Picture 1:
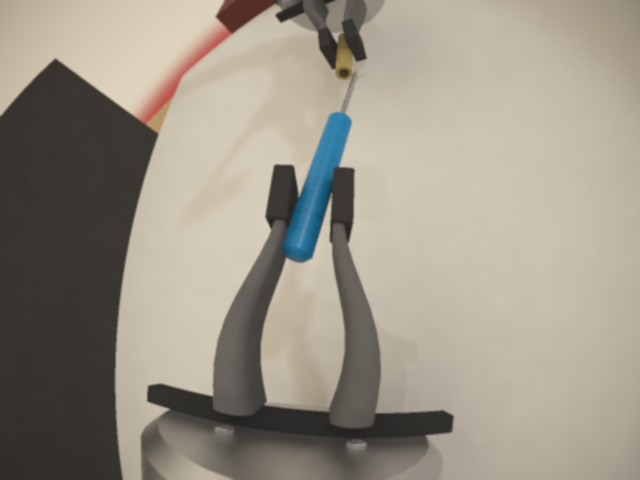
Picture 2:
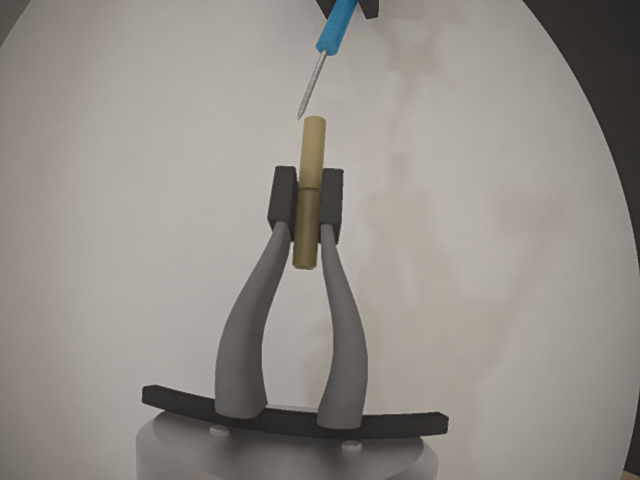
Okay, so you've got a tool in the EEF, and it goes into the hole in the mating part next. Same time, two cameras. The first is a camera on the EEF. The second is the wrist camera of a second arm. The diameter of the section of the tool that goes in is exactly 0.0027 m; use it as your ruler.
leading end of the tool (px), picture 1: [356, 70]
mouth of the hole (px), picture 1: [343, 73]
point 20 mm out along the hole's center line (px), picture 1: [343, 92]
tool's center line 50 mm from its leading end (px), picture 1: [334, 138]
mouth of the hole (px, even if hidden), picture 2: [315, 120]
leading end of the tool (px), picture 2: [298, 120]
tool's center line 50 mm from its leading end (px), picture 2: [332, 34]
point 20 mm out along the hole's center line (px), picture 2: [318, 78]
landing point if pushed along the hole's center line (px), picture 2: [297, 120]
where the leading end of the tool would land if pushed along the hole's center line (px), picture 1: [356, 70]

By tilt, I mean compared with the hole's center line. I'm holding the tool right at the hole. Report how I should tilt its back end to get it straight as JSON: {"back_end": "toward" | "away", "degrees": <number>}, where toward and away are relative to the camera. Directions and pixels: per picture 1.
{"back_end": "toward", "degrees": 6}

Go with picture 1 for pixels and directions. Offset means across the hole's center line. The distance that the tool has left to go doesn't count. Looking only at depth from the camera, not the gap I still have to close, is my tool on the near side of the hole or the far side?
It's on the near side.

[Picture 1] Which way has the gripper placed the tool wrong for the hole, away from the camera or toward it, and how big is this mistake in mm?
Toward the camera, 1 mm.

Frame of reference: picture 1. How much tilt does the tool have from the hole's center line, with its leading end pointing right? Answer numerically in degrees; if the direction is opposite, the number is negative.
11

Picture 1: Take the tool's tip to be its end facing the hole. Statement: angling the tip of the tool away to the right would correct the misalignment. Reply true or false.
false
